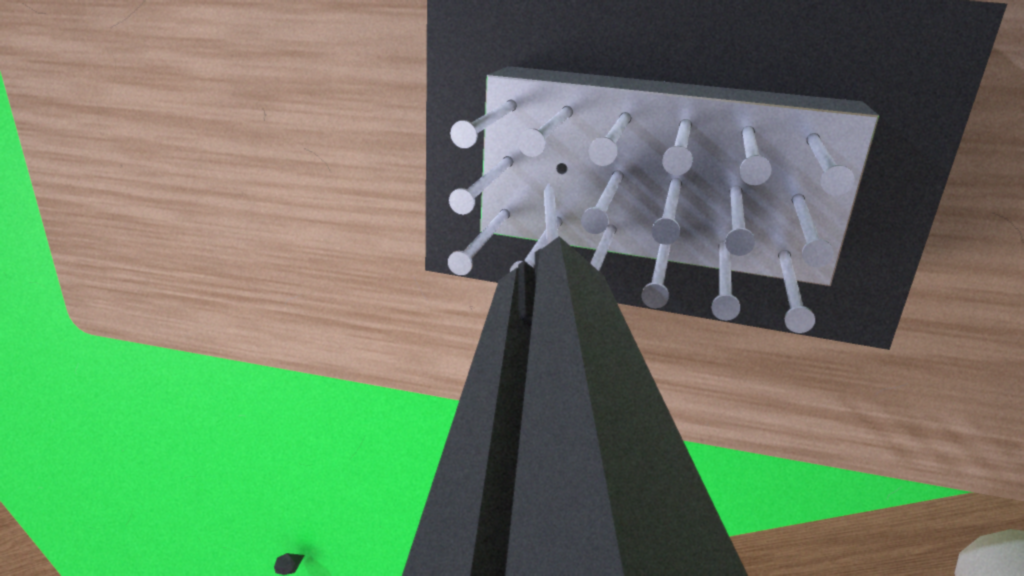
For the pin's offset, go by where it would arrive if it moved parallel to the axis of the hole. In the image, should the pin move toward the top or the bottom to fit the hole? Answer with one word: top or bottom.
top
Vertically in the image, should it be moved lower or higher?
Higher
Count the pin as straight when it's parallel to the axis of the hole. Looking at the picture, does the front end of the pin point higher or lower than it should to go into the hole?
higher
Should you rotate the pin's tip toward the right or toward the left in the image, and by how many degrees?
Toward the right, 15°
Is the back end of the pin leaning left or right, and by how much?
Right, 15°
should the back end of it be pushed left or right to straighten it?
left
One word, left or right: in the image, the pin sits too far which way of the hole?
left
